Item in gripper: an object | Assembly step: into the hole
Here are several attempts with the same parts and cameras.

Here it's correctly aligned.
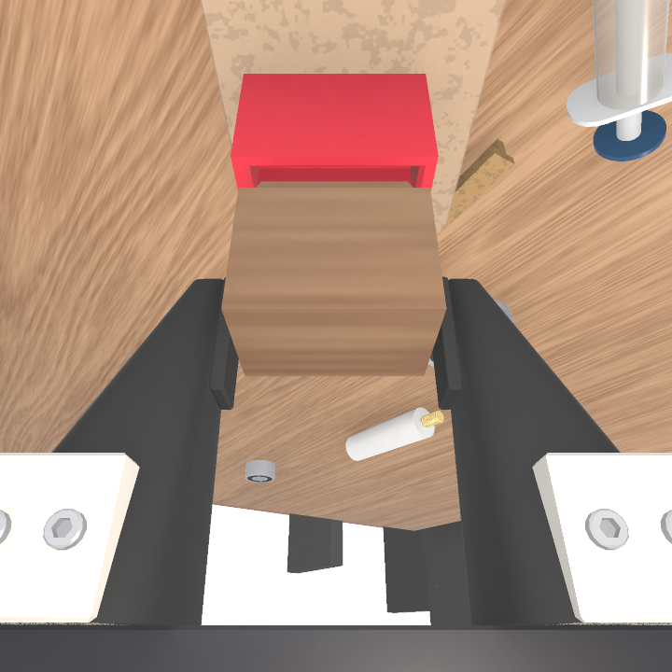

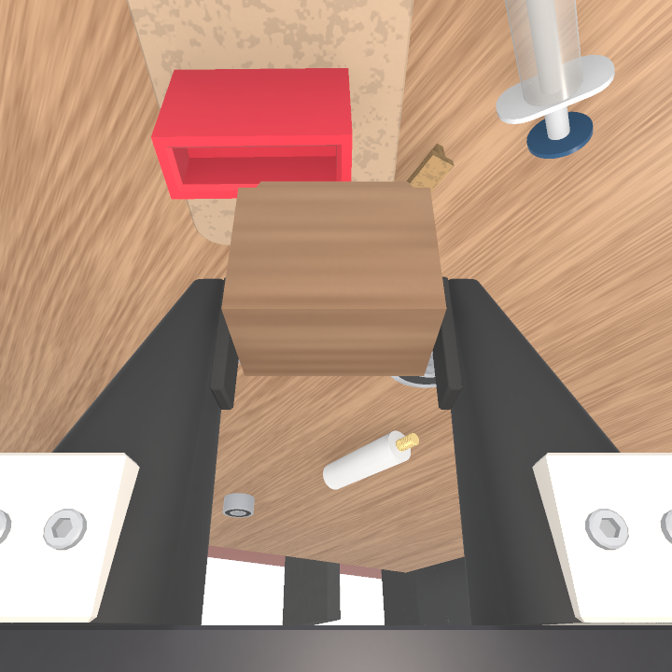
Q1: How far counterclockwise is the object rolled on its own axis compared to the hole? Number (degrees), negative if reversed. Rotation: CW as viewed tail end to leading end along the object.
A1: 0
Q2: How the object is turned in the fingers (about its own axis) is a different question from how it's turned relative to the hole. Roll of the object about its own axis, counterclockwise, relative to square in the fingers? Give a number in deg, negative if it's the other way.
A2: 0
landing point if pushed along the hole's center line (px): x=334, y=170
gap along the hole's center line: 7 mm

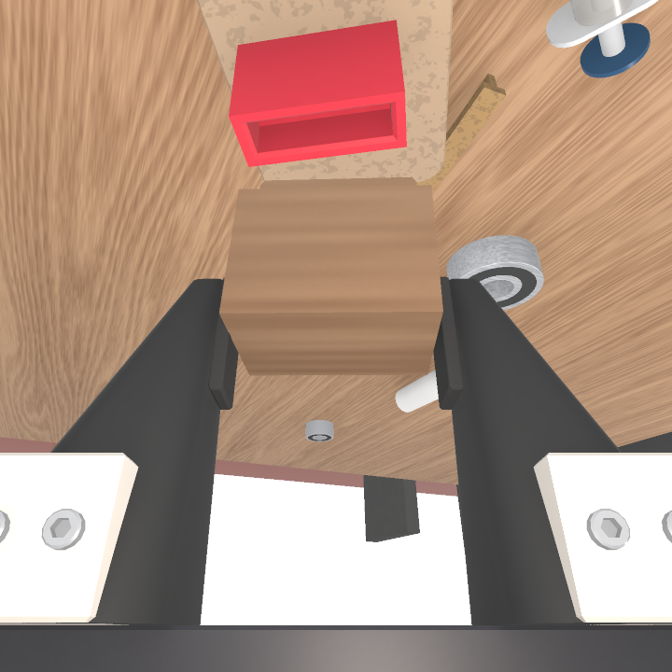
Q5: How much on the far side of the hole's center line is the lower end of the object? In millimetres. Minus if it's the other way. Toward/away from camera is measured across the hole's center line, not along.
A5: -6
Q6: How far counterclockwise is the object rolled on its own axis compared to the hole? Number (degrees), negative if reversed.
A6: -5
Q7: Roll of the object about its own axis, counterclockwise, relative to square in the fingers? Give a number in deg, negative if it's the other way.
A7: 3
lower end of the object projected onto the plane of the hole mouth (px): x=336, y=108
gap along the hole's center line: 24 mm

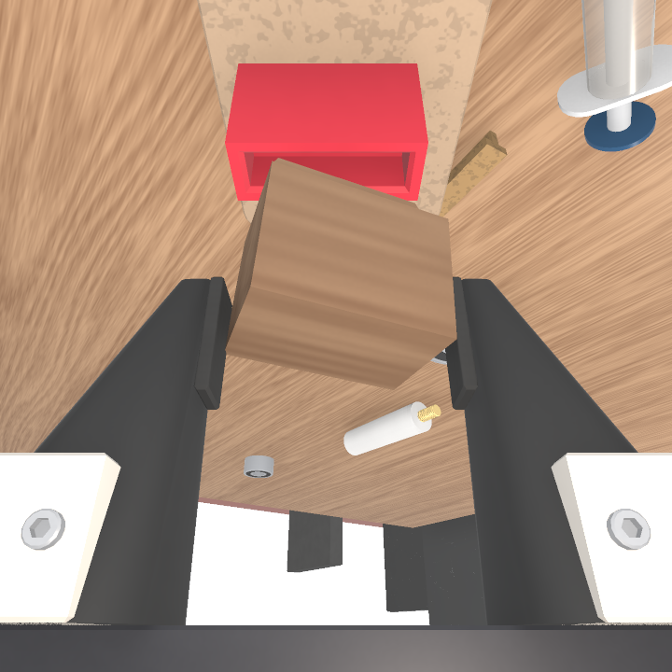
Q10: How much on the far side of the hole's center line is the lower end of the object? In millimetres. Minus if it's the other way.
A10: 0
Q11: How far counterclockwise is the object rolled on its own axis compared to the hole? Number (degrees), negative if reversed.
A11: -21
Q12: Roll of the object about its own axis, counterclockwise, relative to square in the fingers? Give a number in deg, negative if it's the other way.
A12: -21
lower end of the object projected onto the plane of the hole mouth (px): x=344, y=171
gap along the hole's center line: 6 mm

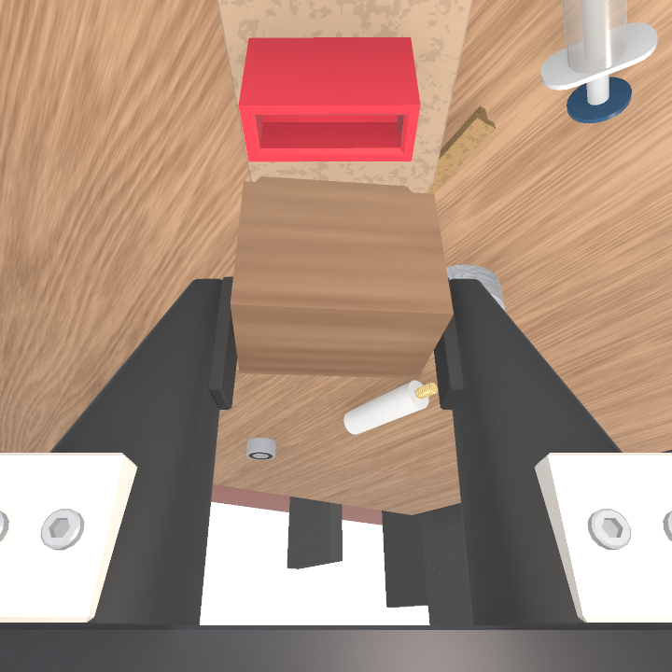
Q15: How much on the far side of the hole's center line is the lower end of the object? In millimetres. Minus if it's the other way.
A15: -4
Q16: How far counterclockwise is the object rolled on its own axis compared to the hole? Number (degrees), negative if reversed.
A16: -6
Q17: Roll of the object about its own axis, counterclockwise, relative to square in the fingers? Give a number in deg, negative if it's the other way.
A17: -6
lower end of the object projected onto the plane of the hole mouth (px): x=333, y=120
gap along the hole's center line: 22 mm

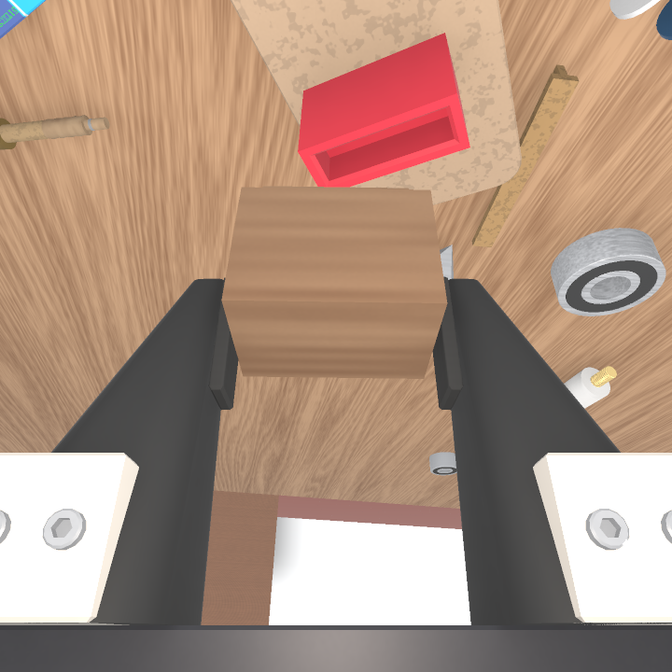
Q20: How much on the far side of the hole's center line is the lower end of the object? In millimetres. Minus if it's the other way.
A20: -9
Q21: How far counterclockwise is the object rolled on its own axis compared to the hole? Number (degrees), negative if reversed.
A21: -24
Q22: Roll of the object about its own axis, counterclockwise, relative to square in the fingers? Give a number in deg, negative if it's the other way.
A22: -1
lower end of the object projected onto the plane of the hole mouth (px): x=337, y=119
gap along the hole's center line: 27 mm

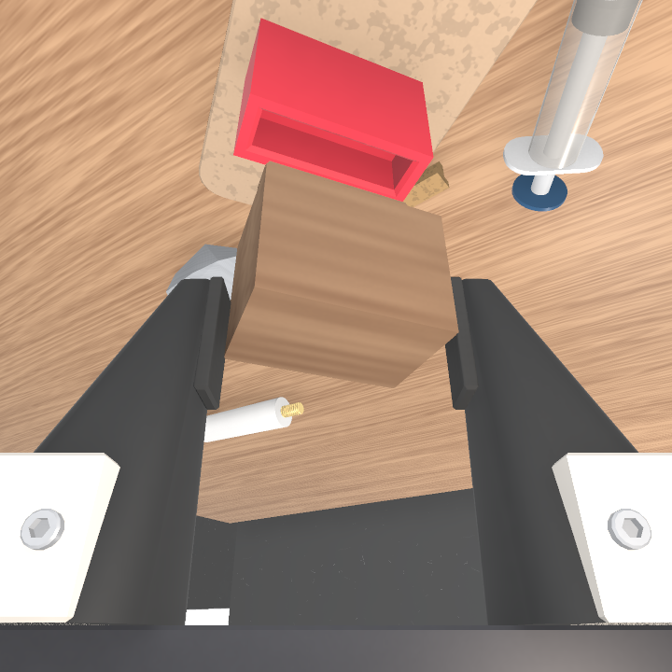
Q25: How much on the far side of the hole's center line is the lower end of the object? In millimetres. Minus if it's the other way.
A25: 0
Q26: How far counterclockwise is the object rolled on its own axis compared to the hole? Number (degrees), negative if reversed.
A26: 0
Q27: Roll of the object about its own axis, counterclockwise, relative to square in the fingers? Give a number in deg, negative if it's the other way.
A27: -22
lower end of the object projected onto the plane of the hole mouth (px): x=335, y=157
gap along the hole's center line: 10 mm

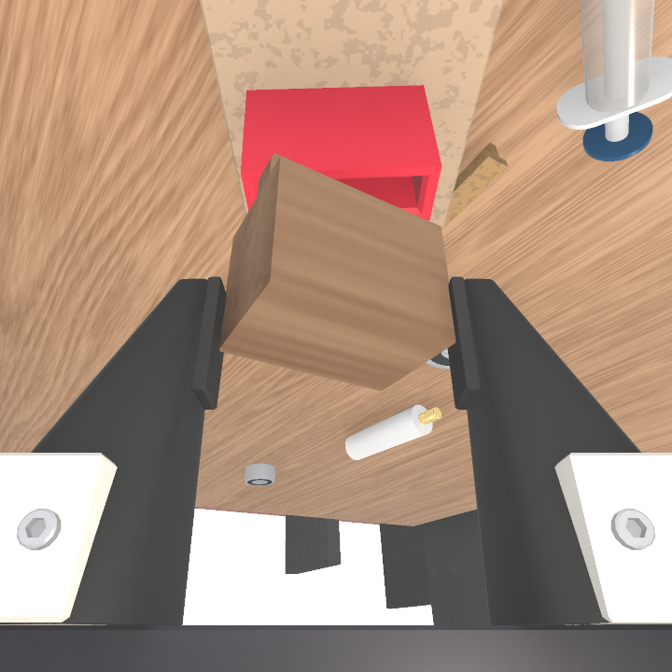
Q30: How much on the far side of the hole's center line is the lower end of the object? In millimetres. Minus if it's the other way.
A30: -3
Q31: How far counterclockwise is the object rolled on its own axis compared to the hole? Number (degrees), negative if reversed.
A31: -30
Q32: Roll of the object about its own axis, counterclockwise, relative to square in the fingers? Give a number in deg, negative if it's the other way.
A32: -30
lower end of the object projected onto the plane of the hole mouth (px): x=335, y=186
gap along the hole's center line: 2 mm
